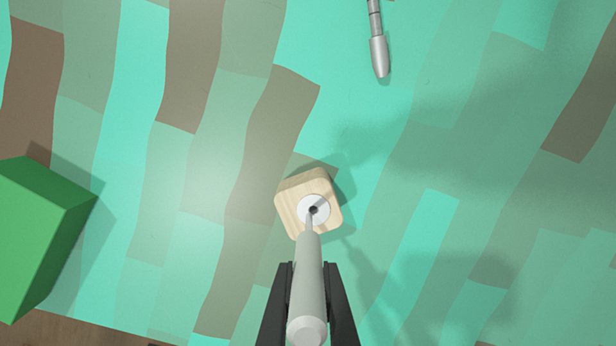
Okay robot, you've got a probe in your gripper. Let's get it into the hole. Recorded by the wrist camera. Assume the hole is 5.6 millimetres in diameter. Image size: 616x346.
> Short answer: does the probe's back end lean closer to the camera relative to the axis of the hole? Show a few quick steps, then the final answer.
If it were straight, the probe would be seen about 22° from end-on
It's seen about 21° from end-on
Its back end leans 22 - 21 = 1° closer to the camera, so its tip points farther from the camera
Answer: yes
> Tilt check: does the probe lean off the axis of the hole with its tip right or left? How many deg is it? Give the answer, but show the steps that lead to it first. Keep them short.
Tip at (309, 212)
50 mm back along its center line: (308, 253)
If it were straight, that would be at (309, 256)
The difference has a component of 1.0 px left
At about 2.3 px/mm, that's 1.0 / 2.3 = 0.4 mm
Its back end leans asin(0.4 / 50) = 0° that way
Answer: 0°
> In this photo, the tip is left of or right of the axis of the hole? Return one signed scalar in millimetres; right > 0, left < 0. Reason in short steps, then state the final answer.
Tip at (309, 212), hole at (313, 210)
Gap along the axis ≈ 1.7 mm
Pushed straight in, it lands at (309, 211)
Its miss has a component of 4.4 px left
Scale that way ≈ 1.65 px/mm
Offset = 4.4 / 1.65 = 2.7 mm
Answer: -2.7
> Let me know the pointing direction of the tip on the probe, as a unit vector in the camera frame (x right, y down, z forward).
[0.01, -0.22, 0.97]
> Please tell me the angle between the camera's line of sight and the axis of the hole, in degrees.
22°
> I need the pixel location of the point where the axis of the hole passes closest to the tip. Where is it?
(313, 211)
